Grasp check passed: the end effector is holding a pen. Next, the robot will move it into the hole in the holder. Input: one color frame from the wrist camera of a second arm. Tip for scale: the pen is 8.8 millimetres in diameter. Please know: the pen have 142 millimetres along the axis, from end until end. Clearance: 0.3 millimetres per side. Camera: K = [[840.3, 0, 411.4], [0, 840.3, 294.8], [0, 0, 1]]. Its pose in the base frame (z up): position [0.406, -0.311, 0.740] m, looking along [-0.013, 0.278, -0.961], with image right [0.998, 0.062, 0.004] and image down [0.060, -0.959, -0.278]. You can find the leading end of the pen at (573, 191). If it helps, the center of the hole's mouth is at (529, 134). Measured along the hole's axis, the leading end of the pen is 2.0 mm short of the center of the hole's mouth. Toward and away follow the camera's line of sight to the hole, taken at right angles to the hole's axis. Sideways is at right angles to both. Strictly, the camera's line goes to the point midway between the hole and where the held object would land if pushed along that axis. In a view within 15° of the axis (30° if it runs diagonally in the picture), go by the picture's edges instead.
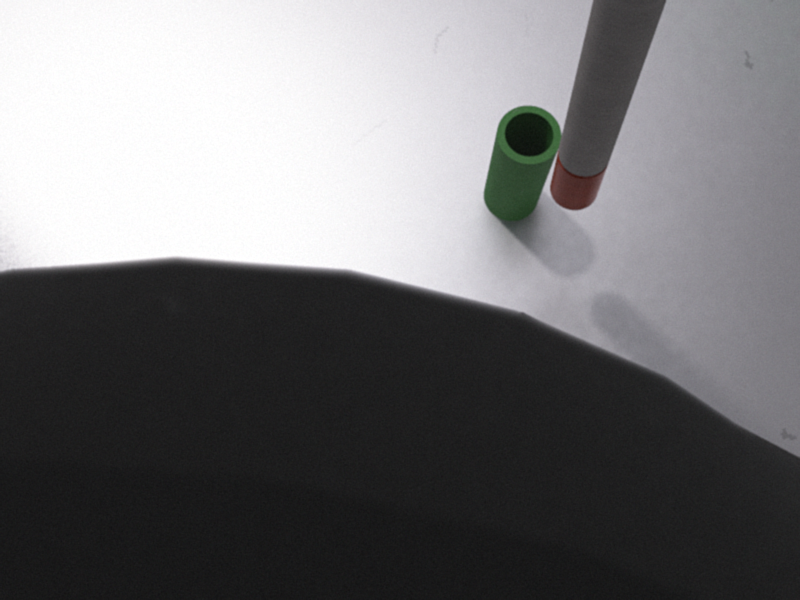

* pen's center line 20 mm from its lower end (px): (589, 135)
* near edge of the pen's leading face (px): (567, 206)
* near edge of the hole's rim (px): (521, 155)
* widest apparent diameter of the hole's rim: 49 px
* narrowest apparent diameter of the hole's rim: 44 px
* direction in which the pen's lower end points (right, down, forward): [0.05, 0.34, 0.94]
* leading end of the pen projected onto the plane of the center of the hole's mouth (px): (571, 195)
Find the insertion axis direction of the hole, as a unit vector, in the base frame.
[0.00, 0.00, -1.00]
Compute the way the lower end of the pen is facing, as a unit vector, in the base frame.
[0.06, -0.06, -1.00]
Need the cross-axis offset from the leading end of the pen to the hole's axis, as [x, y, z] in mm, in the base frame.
[-8.2, 12.2, 0.0]
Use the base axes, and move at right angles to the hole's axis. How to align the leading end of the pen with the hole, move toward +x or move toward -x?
-x
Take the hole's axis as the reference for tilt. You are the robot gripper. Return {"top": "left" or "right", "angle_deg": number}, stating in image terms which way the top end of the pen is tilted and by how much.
{"top": "left", "angle_deg": 4.1}
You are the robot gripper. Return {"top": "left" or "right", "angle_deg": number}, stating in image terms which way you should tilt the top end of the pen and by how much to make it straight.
{"top": "right", "angle_deg": 4.1}
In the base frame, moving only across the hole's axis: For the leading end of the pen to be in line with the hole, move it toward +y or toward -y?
+y
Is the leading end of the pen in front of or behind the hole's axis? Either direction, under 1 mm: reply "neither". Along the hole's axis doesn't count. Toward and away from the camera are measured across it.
in front
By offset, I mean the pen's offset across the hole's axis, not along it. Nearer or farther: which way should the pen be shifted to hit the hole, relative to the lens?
Farther
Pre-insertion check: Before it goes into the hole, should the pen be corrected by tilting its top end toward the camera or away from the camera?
Its top end should be tilted 2.3° toward the camera.
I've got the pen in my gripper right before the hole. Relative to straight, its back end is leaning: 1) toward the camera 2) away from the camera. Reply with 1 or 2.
2
